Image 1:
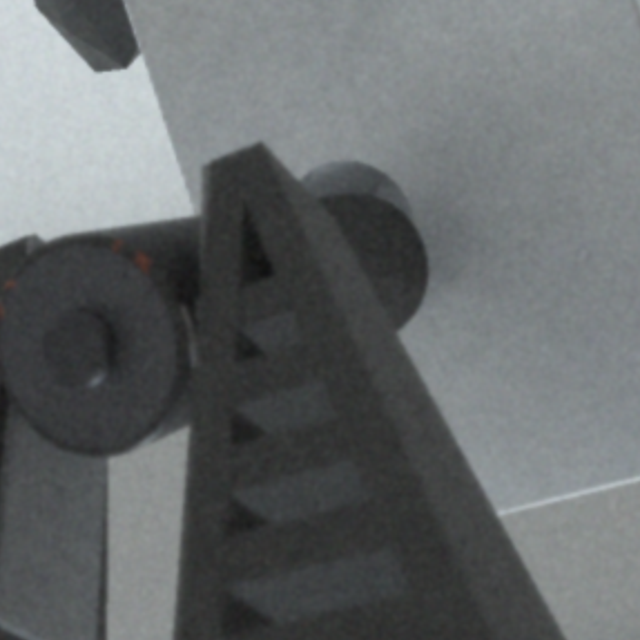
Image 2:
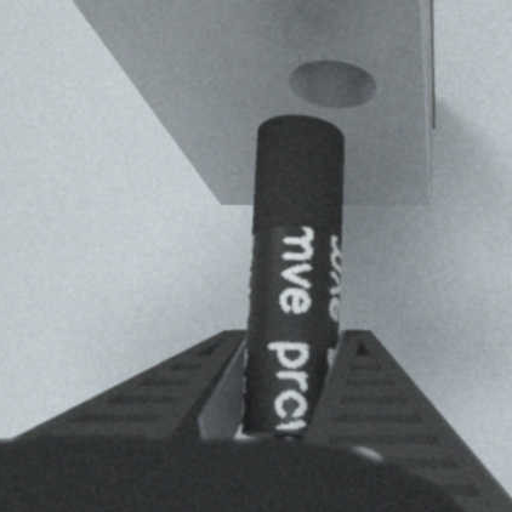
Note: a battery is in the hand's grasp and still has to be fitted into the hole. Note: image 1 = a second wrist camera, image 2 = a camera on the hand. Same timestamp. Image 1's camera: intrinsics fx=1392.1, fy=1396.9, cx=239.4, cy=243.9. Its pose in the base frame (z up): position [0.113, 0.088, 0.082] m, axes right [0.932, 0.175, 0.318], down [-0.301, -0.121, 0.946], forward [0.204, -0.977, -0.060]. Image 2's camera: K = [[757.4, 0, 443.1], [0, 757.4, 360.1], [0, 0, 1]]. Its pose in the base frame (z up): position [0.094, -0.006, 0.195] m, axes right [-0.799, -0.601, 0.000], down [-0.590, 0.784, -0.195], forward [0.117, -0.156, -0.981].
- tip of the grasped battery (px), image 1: (357, 267)
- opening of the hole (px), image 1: (346, 233)
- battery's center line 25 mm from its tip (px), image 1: (249, 299)
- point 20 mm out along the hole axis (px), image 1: (269, 250)
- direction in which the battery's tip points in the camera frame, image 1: [0.42, -0.08, 0.90]
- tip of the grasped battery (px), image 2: (301, 134)
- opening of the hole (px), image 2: (333, 85)
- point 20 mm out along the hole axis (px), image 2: (329, 193)
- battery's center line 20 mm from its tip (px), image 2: (296, 249)
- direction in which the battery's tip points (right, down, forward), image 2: [0.00, -0.98, 0.20]
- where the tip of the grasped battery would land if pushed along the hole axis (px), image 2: (304, 72)
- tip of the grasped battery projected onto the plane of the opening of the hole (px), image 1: (395, 256)
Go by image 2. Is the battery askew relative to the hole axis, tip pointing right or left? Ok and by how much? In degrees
0°
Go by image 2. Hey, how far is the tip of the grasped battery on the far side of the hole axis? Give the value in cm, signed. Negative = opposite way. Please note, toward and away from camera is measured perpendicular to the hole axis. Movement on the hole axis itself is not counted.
-0.32
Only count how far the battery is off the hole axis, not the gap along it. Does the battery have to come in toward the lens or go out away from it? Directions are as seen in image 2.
out
